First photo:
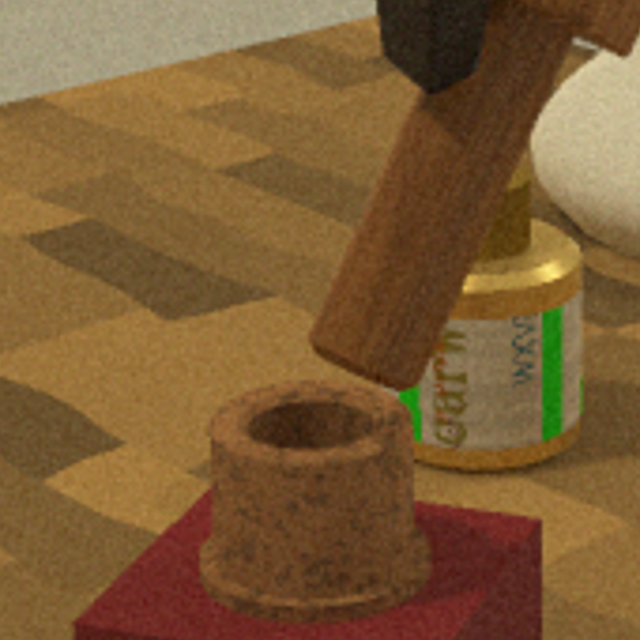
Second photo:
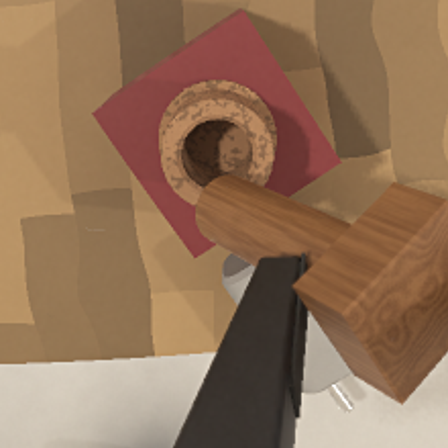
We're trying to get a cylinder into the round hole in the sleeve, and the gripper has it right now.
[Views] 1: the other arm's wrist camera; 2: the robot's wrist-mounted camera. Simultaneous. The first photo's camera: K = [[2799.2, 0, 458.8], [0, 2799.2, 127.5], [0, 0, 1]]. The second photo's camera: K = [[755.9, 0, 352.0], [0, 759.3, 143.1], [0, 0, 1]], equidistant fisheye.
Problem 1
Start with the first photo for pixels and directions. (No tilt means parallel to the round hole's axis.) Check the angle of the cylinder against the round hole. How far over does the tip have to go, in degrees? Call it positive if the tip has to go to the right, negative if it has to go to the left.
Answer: +26°
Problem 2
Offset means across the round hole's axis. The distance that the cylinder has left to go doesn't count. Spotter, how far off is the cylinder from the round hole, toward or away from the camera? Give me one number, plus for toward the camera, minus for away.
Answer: +7.0 mm
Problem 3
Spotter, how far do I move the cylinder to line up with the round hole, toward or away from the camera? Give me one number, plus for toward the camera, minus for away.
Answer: -7.0 mm
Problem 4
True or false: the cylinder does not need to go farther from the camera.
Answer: False
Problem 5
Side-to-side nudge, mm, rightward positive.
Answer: -5.9 mm
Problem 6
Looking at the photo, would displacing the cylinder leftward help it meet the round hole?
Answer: Yes
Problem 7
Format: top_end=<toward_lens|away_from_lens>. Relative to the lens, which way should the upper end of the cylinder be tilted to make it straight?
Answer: top_end=toward_lens
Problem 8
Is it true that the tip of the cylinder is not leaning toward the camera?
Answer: No
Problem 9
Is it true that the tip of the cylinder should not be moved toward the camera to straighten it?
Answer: Yes
